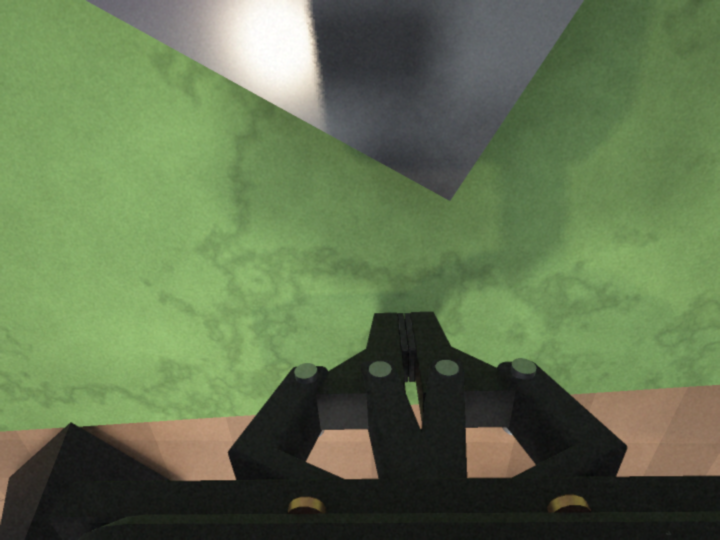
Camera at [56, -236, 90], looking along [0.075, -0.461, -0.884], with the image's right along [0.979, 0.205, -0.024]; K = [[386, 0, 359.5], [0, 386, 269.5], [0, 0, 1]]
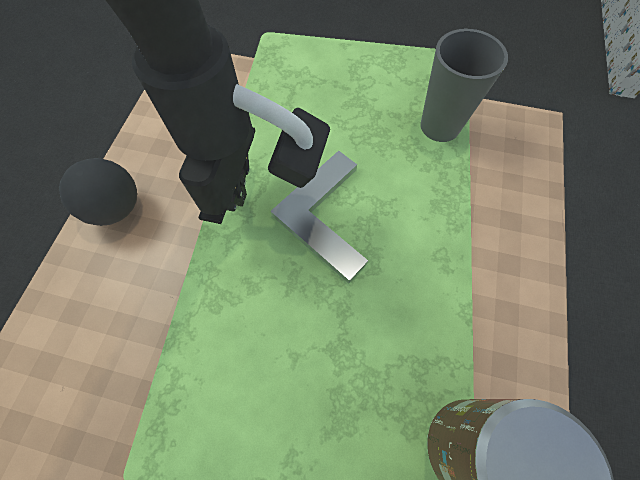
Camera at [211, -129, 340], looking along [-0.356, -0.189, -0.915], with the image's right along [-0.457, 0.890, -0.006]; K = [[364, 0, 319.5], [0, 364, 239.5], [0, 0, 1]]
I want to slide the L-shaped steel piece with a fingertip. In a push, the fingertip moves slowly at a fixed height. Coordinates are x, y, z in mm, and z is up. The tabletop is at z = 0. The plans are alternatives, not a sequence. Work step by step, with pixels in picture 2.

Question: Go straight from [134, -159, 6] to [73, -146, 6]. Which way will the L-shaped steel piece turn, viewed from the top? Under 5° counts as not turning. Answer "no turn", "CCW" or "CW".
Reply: Center of mass: [320, 213]
Path: [330, 303] to [370, 255]
Looking along the push, its line passes 68 mm right of the center of mass.
Pushing on the right turns it counterclockwise.
Answer: CCW

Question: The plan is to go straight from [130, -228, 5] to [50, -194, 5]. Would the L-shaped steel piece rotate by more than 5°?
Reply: Center of mass: [320, 213]
Path: [269, 267] to [336, 217]
Looking along the push, its line passes 15 mm right of the center of mass.
Pushing on the right turns it counterclockwise.
Answer: Yes

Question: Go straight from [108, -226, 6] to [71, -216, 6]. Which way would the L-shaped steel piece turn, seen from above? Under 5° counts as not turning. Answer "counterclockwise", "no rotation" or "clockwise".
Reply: Center of mass: [320, 213]
Path: [282, 249] to [308, 224]
Looking along the push, its line passes 1 mm left of the center of mass.
That leaves almost no lever to turn it.
Answer: no rotation

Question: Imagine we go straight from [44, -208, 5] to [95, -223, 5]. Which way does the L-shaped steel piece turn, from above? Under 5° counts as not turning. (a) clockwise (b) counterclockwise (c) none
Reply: Center of mass: [320, 213]
Path: [326, 207] to [291, 241]
The line of the push goes through the center of mass.
That leaves almost no lever to turn it.
Answer: c
